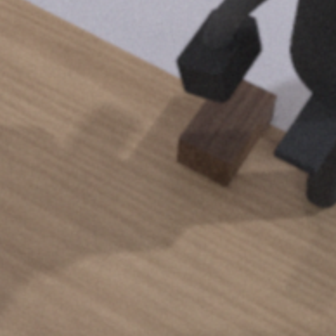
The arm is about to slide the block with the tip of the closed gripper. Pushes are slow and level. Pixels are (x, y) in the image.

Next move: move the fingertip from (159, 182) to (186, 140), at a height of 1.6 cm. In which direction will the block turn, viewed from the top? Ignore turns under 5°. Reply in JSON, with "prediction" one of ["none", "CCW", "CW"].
{"prediction": "CW"}

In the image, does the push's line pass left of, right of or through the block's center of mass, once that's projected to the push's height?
Left of it

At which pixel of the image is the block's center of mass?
(226, 128)

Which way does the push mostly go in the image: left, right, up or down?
up
